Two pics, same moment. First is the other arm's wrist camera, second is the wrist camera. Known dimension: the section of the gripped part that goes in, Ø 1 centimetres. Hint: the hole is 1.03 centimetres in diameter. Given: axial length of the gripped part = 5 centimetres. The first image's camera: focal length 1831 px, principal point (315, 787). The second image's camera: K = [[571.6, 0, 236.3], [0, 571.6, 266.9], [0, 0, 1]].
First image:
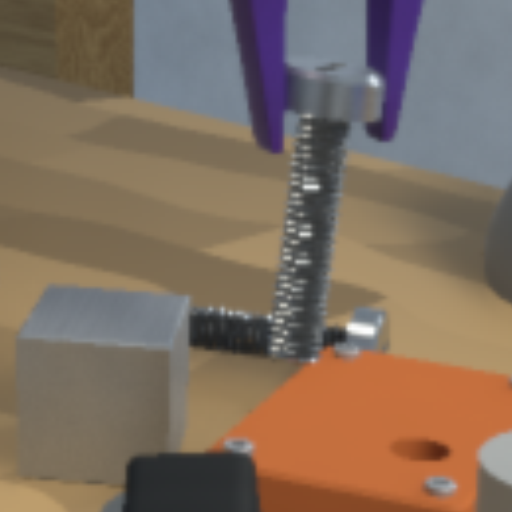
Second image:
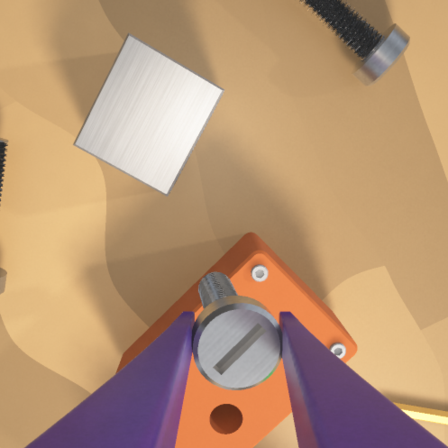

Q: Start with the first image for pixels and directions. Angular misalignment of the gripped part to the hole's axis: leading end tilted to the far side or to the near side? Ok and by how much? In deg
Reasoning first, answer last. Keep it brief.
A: If it were straight, the gripped part would be seen about 72° from end-on
It's seen about 74° from end-on
Its back end leans 74 - 72 = 2° to the far side, so its leading end points to the near side
Answer: 2 deg to the near side
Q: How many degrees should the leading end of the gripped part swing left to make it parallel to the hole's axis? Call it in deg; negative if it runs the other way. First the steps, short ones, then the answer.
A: Leading end at (293, 356)
30 mm back along its center line: (315, 187)
If it were straight, that would be at (303, 187)
The difference has a component of 12.0 px right
At about 5.76 px/mm, that's 12.0 / 5.76 = 2.1 mm
Its back end leans asin(2.1 / 30) = 4° that way, so its leading end points left
Answer: -4
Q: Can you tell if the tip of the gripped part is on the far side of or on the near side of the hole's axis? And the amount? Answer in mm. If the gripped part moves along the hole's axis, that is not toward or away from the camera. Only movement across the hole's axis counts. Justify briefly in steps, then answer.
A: The first image: leading end at (293, 356), hole at (419, 449)
The second image: leading end at (215, 287), hole at (226, 419)
Let g be the gap along the axis, d the offset away from the first image's camera, and s the offset to the right in the first image
s ≈ -23.2 mm
In the first image it looks 14.6 mm out along the axis: 0.93 g + 0.36 d + 0.01 s = 14.6
In the second image it looks -36.7 mm out along the axis: 0.47 g - 0.75 d + 0.47 s = -36.7
Solving: g = 2.1 mm, d = 35.7 mm
Answer: 35.7 mm to the far side
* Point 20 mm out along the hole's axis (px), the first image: (431, 331)
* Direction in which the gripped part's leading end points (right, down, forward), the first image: [-0.14, 0.86, 0.49]
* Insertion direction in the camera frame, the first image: [-0.06, 0.85, 0.52]
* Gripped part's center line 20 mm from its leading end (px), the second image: (223, 307)
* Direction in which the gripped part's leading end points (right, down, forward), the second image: [-0.14, -0.22, 0.97]
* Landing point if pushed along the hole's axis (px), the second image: (215, 285)
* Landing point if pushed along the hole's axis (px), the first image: (292, 368)
